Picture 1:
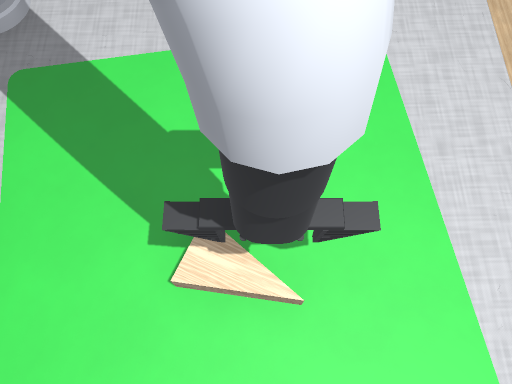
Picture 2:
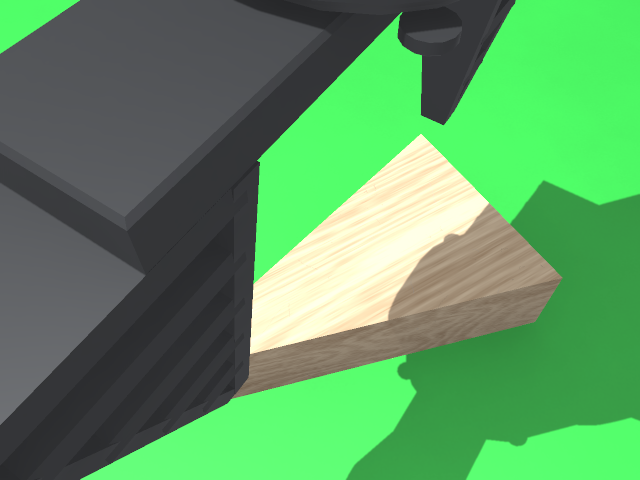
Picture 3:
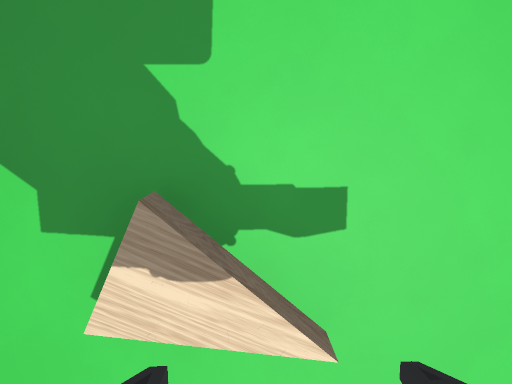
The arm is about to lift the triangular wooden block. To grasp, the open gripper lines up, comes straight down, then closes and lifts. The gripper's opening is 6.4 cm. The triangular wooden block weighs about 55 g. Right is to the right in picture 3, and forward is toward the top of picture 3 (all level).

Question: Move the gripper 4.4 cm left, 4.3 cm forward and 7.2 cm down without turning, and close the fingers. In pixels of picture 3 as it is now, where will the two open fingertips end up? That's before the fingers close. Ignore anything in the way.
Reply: (101, 184) and (243, 183)

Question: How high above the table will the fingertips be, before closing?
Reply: 1.0 cm

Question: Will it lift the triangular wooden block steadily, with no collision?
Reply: No.

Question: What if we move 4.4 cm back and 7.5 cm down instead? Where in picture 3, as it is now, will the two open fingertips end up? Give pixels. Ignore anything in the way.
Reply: (203, 356) and (331, 353)

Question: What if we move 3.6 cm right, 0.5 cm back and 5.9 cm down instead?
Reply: (278, 297) and (422, 294)
